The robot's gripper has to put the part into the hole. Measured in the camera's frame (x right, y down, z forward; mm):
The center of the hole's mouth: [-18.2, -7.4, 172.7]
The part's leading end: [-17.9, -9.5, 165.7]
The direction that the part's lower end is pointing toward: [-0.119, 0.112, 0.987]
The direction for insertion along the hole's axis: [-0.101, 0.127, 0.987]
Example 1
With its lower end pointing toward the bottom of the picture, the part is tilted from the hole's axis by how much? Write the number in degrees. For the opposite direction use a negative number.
-1

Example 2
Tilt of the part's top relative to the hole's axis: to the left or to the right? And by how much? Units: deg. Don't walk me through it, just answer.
right, 1 degree

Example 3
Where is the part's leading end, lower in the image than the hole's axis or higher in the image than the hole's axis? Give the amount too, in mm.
higher, 1 mm

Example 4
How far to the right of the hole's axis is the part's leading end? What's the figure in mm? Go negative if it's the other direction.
0
